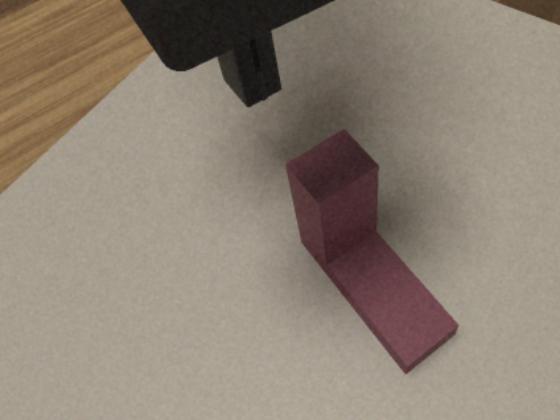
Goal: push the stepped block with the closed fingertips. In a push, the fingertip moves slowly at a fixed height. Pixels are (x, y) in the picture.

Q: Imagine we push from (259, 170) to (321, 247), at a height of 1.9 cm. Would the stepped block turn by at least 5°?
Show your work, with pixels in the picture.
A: In the picture, it goes mostly down.
The center of mass is at (353, 238). Projected to the push's height, it's at (354, 243).
The push's line passes left of the center of mass.
Pushing down, left of the center of mass, turns it counterclockwise.
Answer: Yes.
